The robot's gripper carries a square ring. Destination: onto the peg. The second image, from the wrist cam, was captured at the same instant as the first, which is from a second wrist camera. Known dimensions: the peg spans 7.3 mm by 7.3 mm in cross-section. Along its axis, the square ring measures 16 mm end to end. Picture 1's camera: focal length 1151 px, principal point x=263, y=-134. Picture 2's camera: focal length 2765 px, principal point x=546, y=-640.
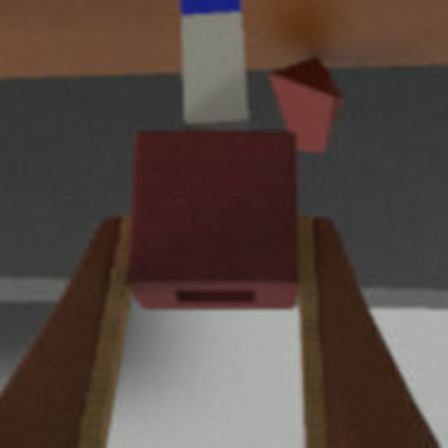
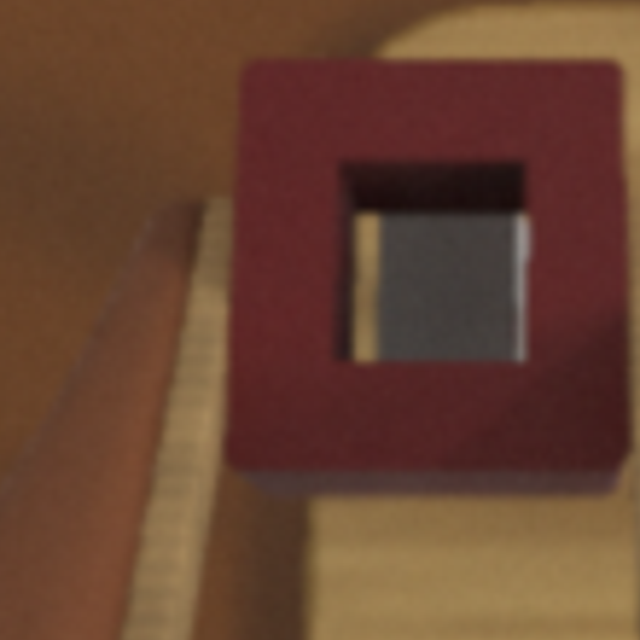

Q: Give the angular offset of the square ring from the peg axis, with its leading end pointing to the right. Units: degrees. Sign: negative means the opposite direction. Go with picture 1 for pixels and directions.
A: +4
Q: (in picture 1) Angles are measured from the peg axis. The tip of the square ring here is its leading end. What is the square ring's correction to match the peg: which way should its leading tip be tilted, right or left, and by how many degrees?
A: Left, 4 degrees
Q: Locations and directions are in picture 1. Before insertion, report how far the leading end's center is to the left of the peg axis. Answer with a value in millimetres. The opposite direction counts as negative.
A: 0.0
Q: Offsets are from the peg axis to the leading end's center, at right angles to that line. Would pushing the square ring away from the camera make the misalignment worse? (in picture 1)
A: No
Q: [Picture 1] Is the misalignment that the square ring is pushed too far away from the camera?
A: No
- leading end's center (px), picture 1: x=218, y=152
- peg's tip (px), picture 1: x=217, y=131
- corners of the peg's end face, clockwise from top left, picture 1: x=184, y=123, x=247, y=119, x=249, y=138, x=188, y=142
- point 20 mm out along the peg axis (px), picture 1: x=226, y=308
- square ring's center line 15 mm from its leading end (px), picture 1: x=216, y=287
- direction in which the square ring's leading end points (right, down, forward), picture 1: [0.00, -0.87, 0.49]
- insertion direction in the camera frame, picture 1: [-0.07, -0.87, 0.50]
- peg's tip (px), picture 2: x=447, y=287
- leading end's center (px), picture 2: x=441, y=304
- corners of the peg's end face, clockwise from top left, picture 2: x=377, y=215, x=518, y=212, x=519, y=362, x=375, y=364
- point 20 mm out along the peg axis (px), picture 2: x=403, y=230
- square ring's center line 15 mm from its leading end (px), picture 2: x=430, y=261
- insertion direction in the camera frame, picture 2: [0.07, 0.43, 0.90]
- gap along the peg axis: 2.9 mm
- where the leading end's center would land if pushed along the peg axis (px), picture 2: x=447, y=311
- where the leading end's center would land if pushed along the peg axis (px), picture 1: x=217, y=128
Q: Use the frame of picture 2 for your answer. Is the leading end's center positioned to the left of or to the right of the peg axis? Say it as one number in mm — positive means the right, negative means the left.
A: 0.0
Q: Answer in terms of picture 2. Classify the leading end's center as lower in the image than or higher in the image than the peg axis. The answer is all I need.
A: lower
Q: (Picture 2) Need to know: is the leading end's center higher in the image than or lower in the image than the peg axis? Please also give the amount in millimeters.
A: lower, 1.2 mm
